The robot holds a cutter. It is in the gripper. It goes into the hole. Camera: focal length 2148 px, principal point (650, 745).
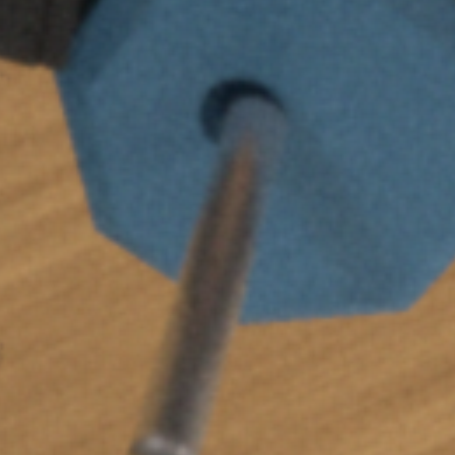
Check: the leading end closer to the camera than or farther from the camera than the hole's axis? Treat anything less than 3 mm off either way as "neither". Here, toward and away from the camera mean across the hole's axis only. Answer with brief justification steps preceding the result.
Leading end at (258, 118), hole at (243, 118)
Gap along the axis ≈ 1.1 mm
Pushed straight in, it lands at (259, 110)
Its miss has a component of 11.2 px closer to the camera
Scale that way ≈ 15.09 px/mm
Offset = 11.2 / 15.09 = 0.7 mm
Final answer: neither
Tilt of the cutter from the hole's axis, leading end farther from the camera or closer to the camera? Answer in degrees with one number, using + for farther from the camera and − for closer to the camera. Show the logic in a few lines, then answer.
If it were straight, the cutter would be seen about 28° from end-on
It's seen about 42° from end-on
Its tail end leans 42 - 28 = 14° farther from the camera, so its leading end points closer to the camera
Final answer: -14
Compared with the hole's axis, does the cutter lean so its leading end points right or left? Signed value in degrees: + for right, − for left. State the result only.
+6
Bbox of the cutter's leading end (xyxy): [227, 93, 289, 143]
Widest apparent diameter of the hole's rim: 90 px
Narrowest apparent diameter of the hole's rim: 78 px
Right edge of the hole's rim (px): (286, 126)
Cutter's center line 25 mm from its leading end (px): (171, 430)
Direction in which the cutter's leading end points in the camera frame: [0.09, -0.83, 0.56]
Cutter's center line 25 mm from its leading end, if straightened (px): (228, 353)
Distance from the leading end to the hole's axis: 1.2 mm
